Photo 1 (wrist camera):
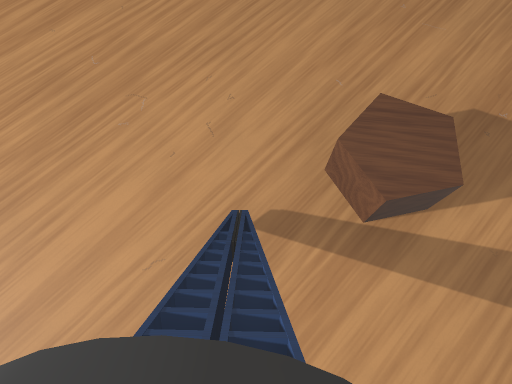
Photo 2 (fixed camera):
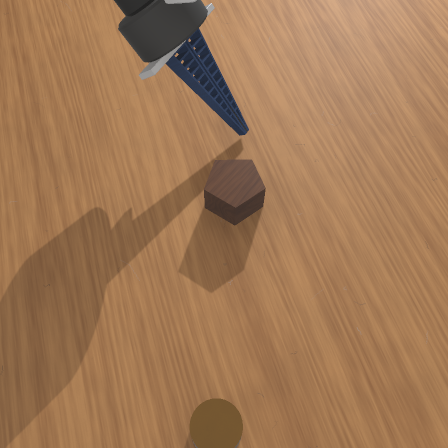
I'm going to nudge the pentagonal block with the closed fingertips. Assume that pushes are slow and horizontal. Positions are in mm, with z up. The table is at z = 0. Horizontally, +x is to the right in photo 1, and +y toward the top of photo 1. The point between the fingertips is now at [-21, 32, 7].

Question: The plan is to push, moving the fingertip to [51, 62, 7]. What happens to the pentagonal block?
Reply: It slides, and turns clockwise by about 15° (seen from above).

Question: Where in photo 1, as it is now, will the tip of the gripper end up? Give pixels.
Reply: [374, 165]

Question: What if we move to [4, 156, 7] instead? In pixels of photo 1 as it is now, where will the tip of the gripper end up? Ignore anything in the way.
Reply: [282, 37]
